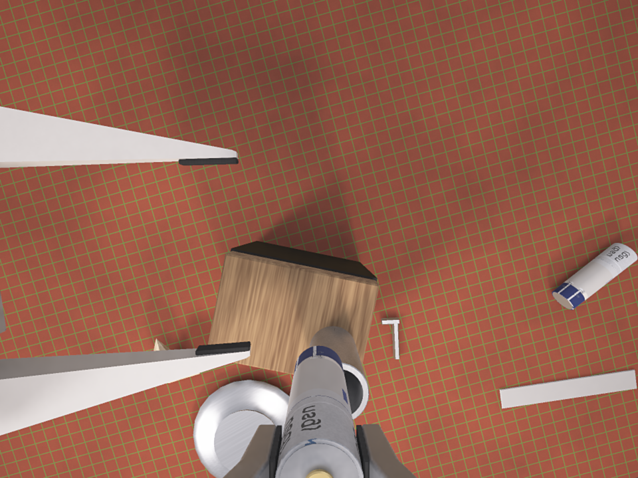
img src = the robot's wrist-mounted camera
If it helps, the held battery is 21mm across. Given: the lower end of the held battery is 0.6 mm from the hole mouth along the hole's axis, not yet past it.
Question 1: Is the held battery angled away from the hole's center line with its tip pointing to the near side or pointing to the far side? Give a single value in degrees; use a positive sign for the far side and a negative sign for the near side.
3
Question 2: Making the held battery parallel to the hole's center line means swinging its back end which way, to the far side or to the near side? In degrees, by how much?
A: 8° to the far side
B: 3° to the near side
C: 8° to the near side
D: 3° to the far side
D
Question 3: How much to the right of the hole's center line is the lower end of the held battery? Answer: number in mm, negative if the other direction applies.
-8
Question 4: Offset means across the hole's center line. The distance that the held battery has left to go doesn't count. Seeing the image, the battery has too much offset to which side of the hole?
The left
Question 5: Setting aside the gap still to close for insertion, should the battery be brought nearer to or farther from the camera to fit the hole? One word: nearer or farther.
farther
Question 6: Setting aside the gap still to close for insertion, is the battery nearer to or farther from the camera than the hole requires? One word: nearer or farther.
nearer
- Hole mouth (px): (337, 393)
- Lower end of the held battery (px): (318, 369)
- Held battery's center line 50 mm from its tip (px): (319, 434)
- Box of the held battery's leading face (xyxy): [295, 345, 342, 393]
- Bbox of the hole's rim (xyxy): [312, 368, 363, 418]
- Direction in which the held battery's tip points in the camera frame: [0.00, 0.00, 1.00]
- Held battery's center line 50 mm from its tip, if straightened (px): (319, 442)
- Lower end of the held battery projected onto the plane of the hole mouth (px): (318, 368)
